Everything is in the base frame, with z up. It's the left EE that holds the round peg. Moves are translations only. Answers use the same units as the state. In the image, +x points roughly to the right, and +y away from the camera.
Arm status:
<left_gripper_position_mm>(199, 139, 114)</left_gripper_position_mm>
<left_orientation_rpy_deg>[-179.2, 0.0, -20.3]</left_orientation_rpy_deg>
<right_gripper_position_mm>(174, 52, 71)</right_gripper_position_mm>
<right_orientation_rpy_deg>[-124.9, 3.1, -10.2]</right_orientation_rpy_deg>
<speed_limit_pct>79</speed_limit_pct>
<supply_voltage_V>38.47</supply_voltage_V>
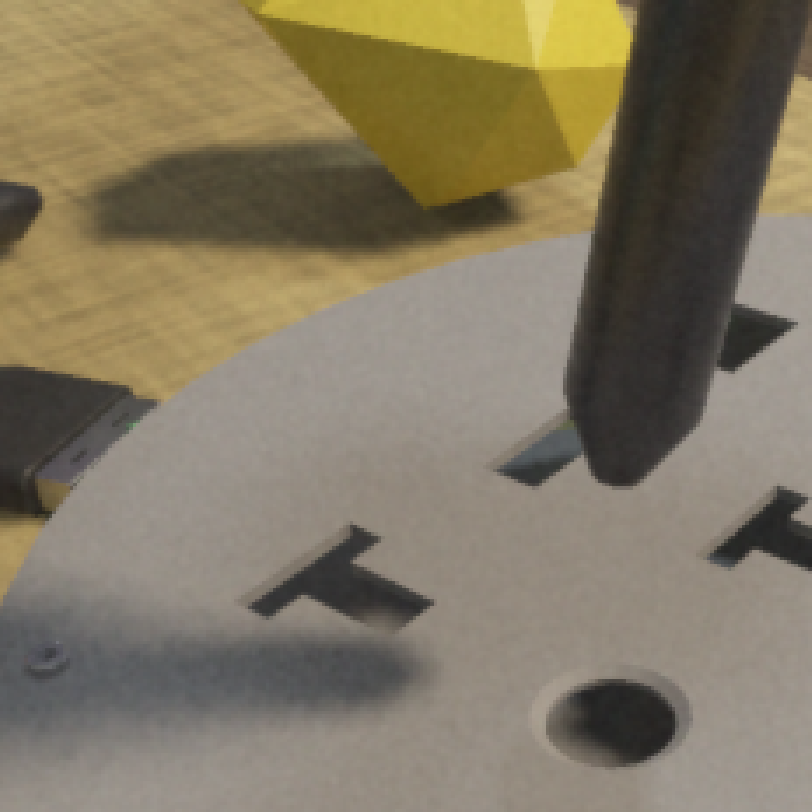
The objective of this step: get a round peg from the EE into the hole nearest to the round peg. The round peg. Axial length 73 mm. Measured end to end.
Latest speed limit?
79%
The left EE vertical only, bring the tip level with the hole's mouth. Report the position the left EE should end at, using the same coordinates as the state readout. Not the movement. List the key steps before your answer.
Now at (199, 139, 114)
Move by (0, 0, -25)
x: 199 + 0 = 199
y: 139 + 0 = 139
z: 114 - 25 = 89
Final answer: (199, 139, 89)
